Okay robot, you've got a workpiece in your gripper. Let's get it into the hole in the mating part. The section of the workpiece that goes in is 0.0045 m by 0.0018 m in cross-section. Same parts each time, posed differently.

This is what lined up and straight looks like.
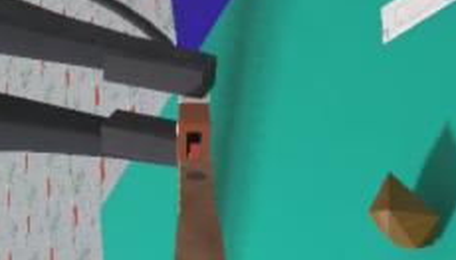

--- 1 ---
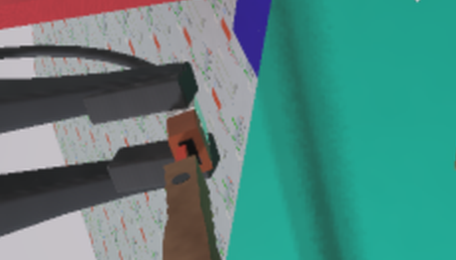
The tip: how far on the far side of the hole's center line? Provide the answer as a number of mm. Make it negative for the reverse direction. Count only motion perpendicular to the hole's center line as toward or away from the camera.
0.4
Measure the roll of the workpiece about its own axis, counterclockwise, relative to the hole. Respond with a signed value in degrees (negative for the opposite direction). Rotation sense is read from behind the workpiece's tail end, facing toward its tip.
1
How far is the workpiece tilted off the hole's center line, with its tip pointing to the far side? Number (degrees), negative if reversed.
-3

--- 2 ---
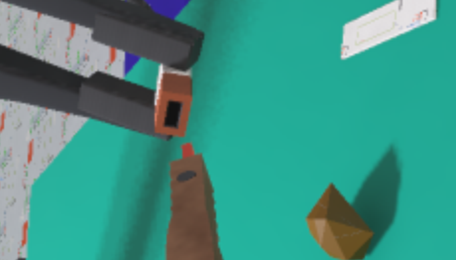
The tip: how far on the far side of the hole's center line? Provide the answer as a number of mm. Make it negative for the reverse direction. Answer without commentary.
3.2
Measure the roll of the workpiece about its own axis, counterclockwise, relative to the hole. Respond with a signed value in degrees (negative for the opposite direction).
28
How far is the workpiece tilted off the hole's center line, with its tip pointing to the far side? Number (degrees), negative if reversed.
0

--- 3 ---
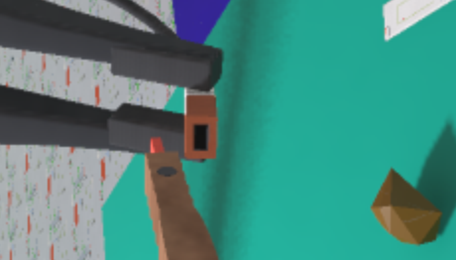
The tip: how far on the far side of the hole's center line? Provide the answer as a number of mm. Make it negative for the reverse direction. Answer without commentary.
-1.3
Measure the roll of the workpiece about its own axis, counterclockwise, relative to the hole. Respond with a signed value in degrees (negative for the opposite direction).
0
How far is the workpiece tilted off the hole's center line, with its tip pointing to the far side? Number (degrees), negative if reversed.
-2

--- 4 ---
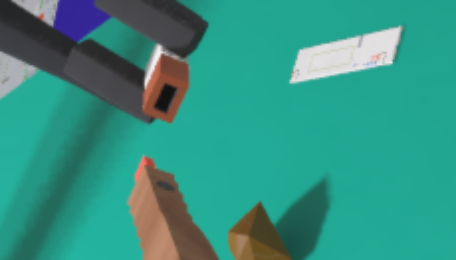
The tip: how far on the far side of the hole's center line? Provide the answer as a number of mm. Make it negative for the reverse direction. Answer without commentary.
10.9
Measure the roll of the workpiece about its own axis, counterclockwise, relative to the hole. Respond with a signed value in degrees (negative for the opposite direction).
0
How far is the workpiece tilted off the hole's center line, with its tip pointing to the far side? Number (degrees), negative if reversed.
3

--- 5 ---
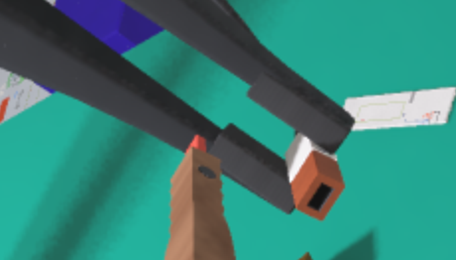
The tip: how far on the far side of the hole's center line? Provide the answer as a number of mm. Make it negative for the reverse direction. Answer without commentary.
-15.2
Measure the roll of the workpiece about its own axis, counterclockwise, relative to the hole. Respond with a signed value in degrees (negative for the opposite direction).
-1
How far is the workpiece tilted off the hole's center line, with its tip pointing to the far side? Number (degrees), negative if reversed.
-2

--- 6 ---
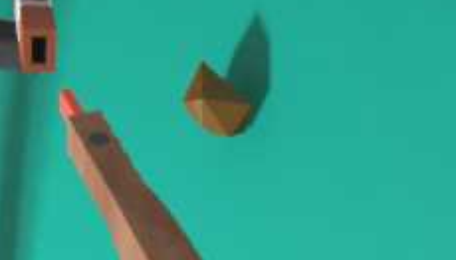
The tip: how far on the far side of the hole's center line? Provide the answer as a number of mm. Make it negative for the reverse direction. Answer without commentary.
3.4
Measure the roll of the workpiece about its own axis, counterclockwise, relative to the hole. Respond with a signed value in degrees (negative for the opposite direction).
4
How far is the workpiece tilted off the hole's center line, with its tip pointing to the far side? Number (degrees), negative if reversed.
-10

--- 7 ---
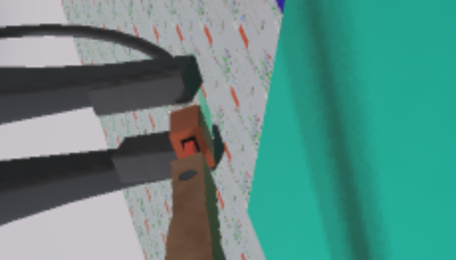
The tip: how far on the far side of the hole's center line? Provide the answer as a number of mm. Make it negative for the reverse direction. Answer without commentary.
0.1
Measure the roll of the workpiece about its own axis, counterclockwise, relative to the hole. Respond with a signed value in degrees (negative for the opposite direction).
0
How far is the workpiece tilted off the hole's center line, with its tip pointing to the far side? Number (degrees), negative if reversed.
-1
